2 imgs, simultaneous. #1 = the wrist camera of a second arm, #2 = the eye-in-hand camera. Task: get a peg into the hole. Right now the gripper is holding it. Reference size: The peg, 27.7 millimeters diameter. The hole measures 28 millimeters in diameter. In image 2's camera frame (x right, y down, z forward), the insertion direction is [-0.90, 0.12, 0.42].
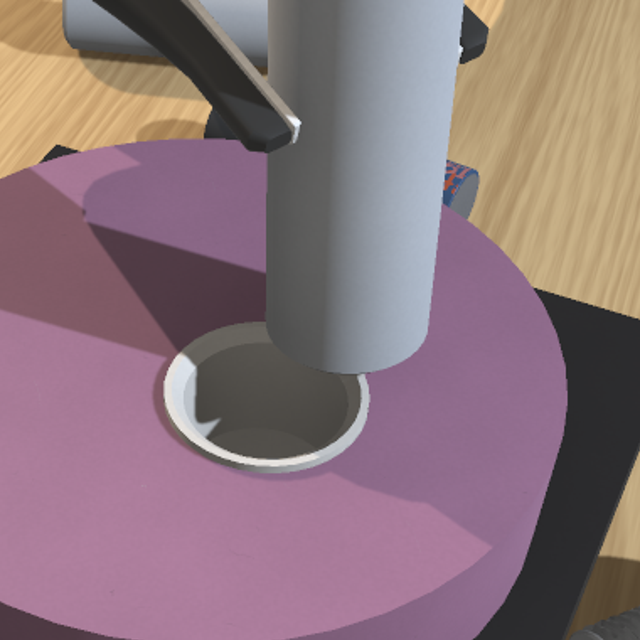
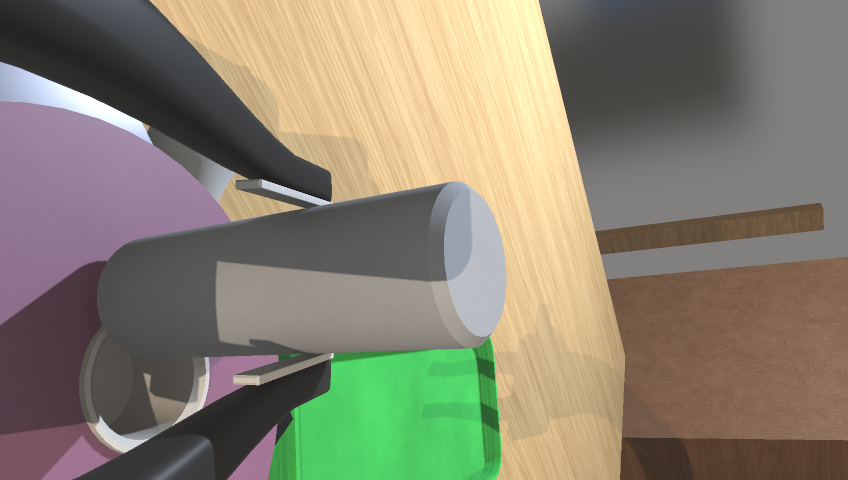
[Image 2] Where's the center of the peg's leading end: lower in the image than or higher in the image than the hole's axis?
higher

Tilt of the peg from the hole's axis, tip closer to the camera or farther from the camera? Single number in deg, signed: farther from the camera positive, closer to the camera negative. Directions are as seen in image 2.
3.8

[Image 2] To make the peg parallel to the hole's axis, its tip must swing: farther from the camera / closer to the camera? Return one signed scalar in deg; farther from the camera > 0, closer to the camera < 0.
-3.8

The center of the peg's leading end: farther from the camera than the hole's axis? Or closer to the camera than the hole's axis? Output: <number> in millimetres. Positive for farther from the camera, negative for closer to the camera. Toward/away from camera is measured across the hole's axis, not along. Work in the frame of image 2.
-3

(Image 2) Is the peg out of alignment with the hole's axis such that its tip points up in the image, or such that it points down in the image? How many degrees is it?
up, 0.7°

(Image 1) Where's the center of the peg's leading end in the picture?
[345, 328]

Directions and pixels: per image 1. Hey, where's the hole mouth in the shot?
[266, 390]

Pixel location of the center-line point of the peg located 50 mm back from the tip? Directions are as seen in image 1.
[360, 68]

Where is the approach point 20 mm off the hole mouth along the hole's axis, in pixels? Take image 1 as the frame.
[272, 301]

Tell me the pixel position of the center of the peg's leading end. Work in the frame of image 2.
[149, 297]

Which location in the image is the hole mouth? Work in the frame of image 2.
[153, 376]

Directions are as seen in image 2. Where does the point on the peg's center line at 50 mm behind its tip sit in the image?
[321, 279]

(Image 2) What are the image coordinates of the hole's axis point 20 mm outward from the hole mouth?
[218, 374]

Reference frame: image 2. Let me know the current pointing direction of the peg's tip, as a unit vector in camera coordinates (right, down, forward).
[-0.87, 0.12, 0.48]

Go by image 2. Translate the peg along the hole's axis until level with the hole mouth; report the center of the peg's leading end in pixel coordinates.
[140, 299]

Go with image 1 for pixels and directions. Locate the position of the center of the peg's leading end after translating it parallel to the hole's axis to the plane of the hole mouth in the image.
[344, 342]

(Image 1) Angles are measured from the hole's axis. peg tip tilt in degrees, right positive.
2.9

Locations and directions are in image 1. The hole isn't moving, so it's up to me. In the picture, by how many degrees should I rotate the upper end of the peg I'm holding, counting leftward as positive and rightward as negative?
-2.9°
